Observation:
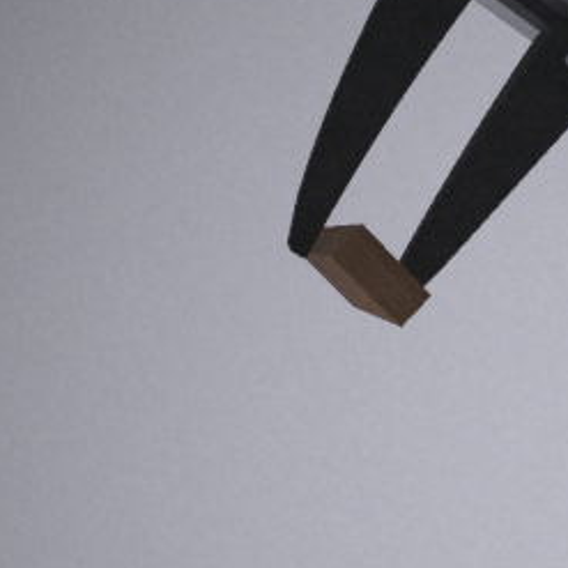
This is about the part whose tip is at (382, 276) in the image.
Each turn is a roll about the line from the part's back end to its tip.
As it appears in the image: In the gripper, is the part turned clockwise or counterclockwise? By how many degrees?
16° clockwise

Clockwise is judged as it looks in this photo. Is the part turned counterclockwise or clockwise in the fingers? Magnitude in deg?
16° clockwise

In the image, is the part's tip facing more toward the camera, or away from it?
Toward
